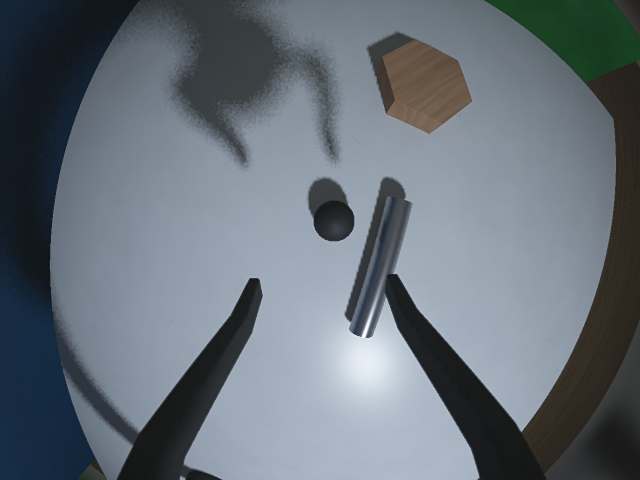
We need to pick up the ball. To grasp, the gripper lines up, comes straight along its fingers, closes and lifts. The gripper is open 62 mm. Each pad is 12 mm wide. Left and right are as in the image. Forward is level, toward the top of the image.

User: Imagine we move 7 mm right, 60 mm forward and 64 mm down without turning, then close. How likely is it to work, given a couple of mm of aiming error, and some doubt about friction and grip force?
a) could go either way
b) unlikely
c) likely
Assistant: b

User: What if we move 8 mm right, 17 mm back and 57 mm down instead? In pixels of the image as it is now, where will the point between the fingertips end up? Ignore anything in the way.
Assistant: (334, 286)

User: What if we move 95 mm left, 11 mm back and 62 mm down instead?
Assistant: (203, 274)

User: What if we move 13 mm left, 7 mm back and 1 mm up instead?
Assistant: (298, 301)

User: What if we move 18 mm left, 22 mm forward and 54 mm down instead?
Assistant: (296, 233)
